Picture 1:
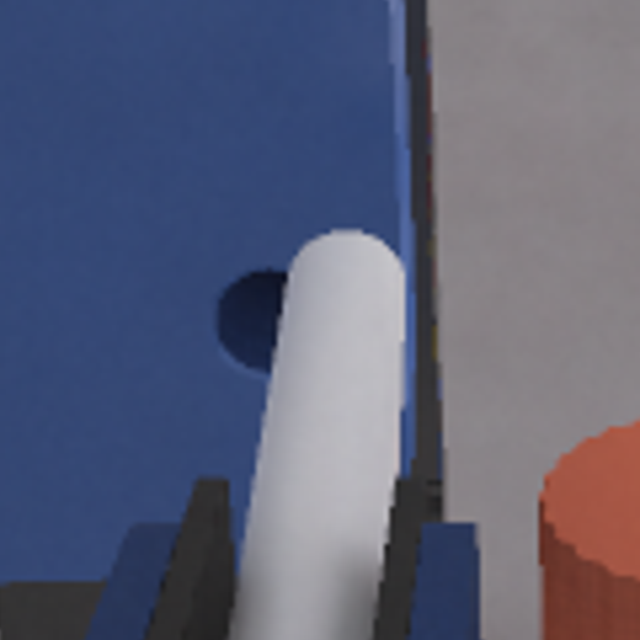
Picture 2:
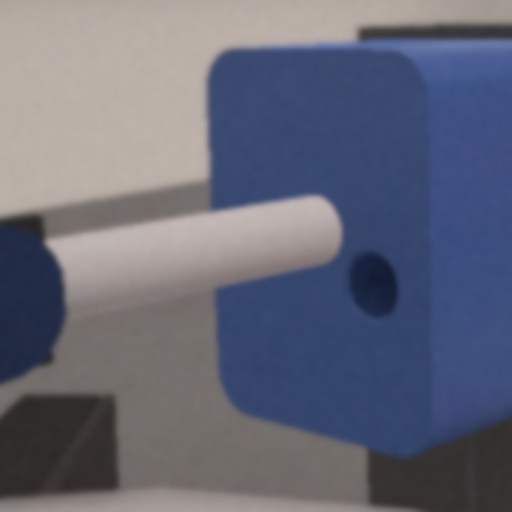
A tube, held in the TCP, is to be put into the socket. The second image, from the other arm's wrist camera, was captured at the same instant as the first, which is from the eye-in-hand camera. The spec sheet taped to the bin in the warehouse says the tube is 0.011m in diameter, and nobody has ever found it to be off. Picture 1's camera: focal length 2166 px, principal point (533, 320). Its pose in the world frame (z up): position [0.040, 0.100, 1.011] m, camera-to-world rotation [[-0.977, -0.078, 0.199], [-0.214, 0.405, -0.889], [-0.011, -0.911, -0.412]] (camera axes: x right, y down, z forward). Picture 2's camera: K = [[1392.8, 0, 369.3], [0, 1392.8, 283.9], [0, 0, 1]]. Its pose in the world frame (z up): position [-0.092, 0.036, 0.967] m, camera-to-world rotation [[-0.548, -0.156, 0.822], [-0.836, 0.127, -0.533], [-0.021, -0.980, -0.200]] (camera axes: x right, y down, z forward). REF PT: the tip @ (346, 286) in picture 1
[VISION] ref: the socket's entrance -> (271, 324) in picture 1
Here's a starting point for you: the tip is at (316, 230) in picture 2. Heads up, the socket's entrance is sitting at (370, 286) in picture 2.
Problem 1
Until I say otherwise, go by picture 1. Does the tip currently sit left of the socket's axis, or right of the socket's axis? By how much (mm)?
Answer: 6.8 mm right
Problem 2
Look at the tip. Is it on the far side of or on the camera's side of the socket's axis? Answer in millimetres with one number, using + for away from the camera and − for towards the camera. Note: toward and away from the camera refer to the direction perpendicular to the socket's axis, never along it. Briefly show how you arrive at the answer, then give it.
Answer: Picture 1: tip at (346, 286), socket at (271, 324)
Picture 2: tip at (316, 230), socket at (370, 286)
Let g be the gap along the axis, d the offset away from picture 1's camera, and s the offset to the right in picture 1
s ≈ 6.8 mm
In picture 1 it looks -4.8 mm out along the axis: 0.42 g + 0.91 d - 0.03 s = -4.8
In picture 2 it looks 6.3 mm out along the axis: 0.69 g + 0.33 d - 0.64 s = 6.3
Solving: g = 22.9 mm, d = -15.6 mm
Answer: -15.6
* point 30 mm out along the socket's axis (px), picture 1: (247, 458)
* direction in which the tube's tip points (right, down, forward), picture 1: [-0.04, -0.41, 0.91]
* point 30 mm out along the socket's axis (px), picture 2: (246, 316)
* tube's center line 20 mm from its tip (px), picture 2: (222, 248)
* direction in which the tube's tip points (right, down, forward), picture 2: [0.67, -0.16, 0.72]
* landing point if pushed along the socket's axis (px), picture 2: (410, 212)
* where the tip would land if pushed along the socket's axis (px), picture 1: (356, 197)
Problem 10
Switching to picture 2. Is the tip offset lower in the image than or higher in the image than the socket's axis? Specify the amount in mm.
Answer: 11.2 mm higher
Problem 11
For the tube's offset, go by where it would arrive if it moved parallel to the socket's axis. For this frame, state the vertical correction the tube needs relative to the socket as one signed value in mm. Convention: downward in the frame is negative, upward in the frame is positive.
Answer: -11.2 mm
